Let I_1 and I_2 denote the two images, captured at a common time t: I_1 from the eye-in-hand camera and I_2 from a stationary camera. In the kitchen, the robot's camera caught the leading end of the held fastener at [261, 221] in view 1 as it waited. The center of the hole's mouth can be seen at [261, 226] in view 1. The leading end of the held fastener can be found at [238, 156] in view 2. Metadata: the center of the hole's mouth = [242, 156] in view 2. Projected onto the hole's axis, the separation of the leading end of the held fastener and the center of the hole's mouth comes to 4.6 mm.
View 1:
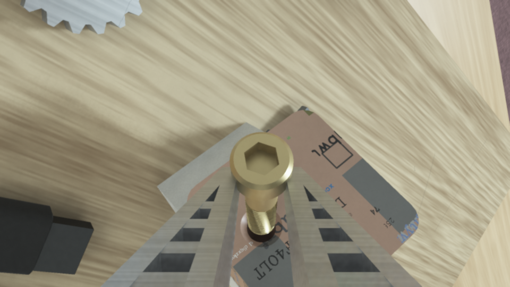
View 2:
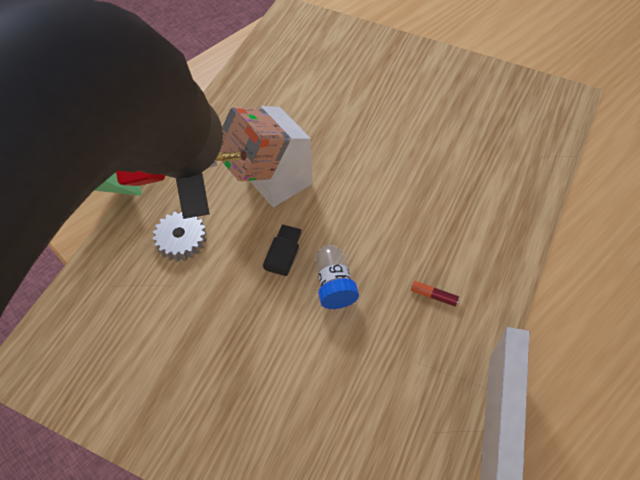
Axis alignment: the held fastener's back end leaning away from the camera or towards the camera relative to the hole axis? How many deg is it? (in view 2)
0°
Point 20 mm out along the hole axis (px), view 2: [225, 156]
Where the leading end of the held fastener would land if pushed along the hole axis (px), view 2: [242, 156]
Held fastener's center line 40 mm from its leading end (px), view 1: [261, 162]
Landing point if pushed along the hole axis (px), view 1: [261, 226]
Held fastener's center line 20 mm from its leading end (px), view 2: [221, 156]
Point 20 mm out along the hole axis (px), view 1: [261, 203]

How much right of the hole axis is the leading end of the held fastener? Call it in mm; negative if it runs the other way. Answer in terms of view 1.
0
